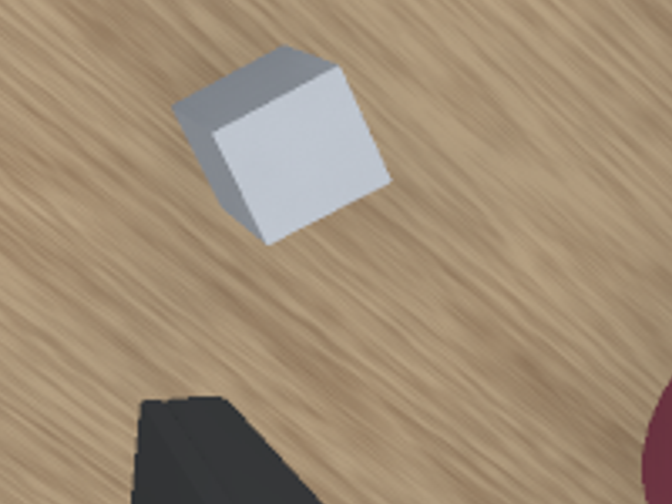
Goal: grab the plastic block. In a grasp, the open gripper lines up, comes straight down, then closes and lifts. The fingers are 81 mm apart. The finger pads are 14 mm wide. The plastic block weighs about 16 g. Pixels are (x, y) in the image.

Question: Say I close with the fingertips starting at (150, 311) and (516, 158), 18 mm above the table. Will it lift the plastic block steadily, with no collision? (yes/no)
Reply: no
